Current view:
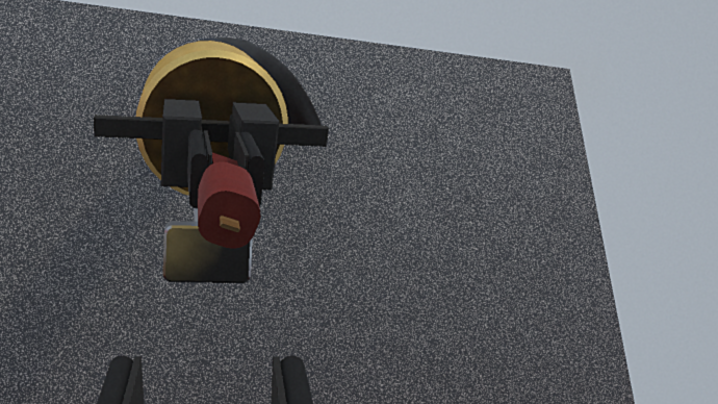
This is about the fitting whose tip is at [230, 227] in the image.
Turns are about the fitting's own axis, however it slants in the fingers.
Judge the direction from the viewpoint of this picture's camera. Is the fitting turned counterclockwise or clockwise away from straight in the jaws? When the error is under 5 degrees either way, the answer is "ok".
clockwise
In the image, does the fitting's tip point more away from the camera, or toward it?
toward
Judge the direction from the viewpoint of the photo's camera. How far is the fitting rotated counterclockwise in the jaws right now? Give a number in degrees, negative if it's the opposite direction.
-16
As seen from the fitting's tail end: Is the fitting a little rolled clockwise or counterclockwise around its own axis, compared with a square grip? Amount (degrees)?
counterclockwise, 16 degrees
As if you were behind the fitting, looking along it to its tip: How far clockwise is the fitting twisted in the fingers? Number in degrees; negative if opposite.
-16
